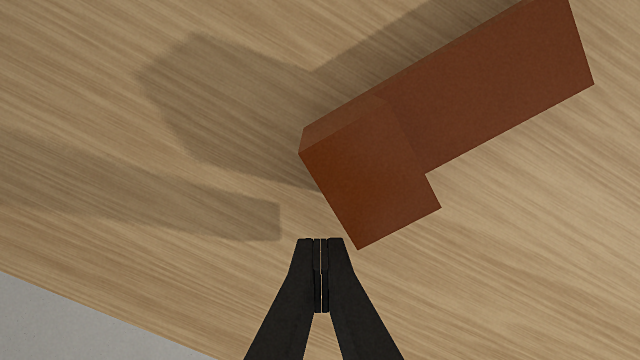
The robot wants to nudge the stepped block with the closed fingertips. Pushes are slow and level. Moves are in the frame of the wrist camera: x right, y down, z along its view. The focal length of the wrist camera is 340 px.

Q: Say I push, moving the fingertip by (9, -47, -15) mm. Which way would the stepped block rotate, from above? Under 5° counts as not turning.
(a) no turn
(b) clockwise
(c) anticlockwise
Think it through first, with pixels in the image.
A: The push goes from (320, 258) to (347, 131).
In the image, it goes mostly up.
The center of mass is at (415, 126).
The push's line passes left of the center of mass.
Pushing up, left of the center of mass, turns it clockwise.
Answer: b
